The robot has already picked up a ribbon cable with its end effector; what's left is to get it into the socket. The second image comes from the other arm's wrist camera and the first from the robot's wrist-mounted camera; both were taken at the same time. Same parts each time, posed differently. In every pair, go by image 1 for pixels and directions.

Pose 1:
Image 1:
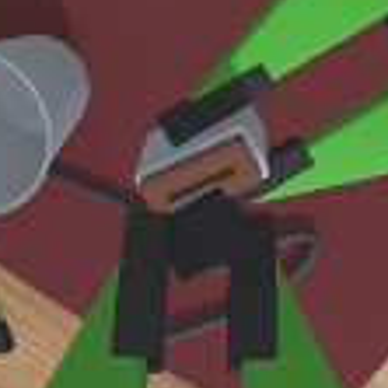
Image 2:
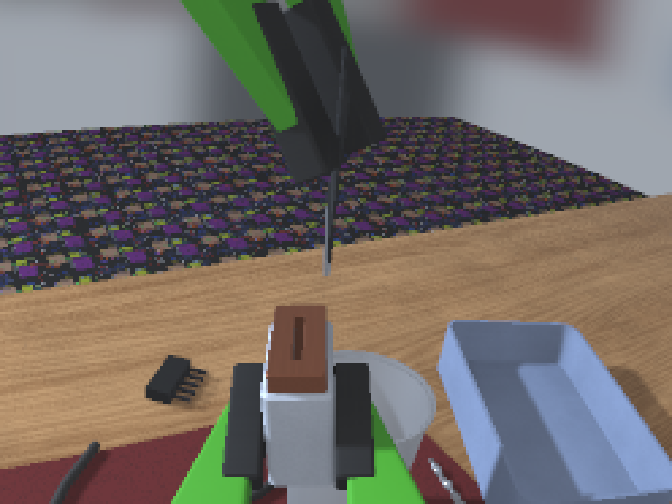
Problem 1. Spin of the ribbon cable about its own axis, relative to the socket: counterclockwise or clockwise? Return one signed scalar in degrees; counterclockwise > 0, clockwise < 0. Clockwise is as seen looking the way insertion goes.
0

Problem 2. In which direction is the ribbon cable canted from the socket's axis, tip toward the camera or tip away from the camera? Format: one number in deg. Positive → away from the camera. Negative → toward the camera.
15
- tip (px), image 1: (180, 204)
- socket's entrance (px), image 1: (200, 185)
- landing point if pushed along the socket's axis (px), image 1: (187, 163)
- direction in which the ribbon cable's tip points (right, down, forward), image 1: [-0.24, -0.01, 0.97]

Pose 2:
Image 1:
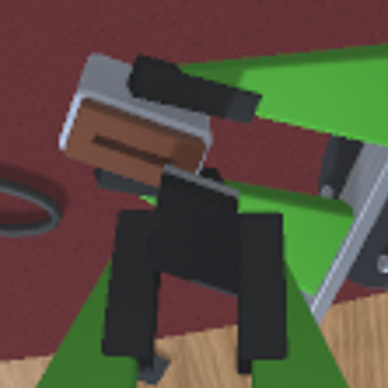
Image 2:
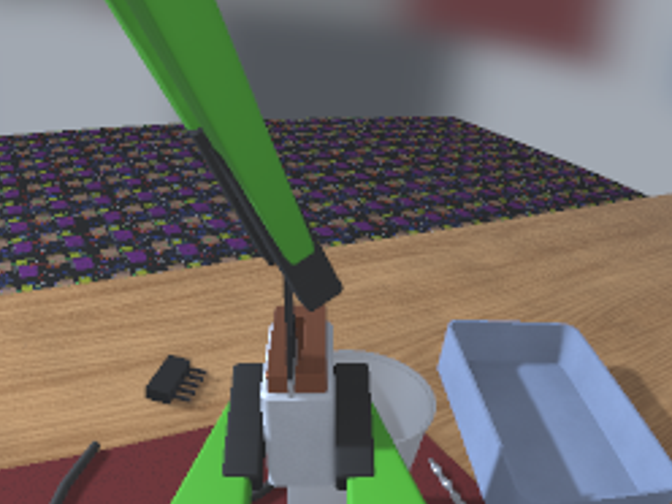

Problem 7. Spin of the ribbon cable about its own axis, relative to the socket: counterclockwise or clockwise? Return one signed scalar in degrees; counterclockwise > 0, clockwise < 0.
0

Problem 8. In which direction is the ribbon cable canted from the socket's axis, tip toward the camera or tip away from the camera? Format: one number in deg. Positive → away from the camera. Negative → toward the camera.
1
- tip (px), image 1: (201, 179)
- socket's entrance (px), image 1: (134, 152)
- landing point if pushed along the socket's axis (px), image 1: (201, 177)
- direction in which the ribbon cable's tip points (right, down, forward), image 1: [0.01, -0.25, 0.97]
